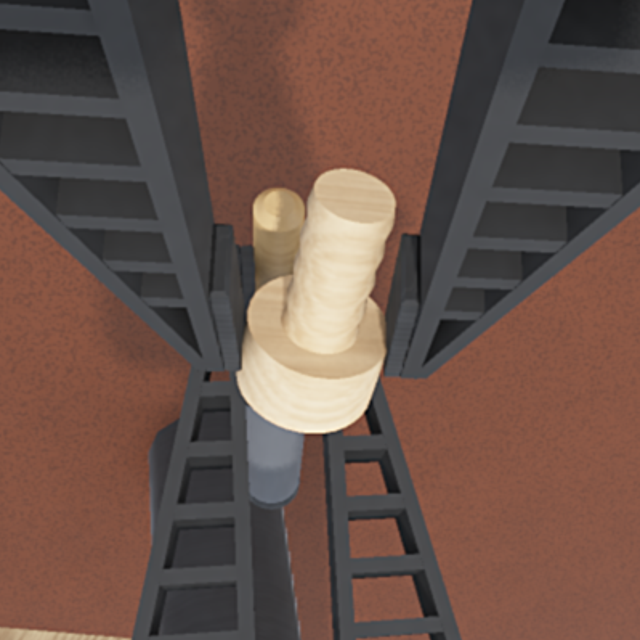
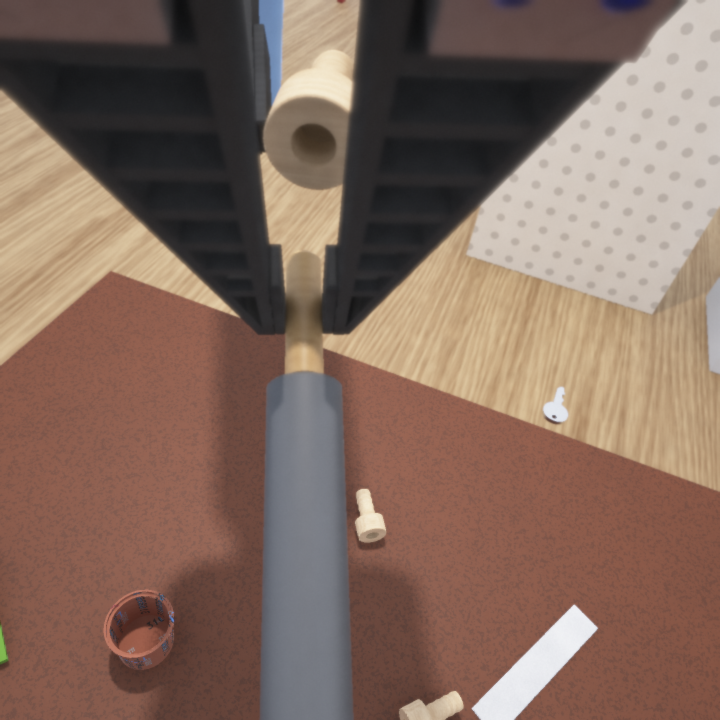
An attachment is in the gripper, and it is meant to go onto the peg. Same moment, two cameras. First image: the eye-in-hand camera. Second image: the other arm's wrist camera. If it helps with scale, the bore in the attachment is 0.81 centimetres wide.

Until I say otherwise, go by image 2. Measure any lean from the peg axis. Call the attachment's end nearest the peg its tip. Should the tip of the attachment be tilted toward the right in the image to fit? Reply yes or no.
yes
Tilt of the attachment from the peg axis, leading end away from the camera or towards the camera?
Towards
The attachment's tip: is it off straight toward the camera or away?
Toward, by 18°.
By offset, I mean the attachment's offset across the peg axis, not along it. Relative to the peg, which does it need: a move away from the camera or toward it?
away
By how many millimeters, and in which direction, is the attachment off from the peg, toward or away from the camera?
29 mm toward the camera
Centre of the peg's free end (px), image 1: (279, 203)
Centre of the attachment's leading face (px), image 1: (304, 380)
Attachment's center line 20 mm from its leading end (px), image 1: (335, 268)
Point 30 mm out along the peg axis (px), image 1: (283, 57)
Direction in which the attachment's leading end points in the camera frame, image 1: [-0.26, 0.61, 0.75]
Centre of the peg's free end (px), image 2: (303, 256)
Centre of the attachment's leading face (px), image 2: (313, 145)
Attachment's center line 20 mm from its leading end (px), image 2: (328, 95)
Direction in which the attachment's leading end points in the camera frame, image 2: [-0.09, 0.73, -0.68]
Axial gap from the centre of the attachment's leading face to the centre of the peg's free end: 3 mm
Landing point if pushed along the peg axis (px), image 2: (313, 159)
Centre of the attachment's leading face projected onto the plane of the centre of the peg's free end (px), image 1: (303, 389)
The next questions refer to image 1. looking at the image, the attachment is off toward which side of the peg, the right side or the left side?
the right side
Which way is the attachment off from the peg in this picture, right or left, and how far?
Right, 5 mm
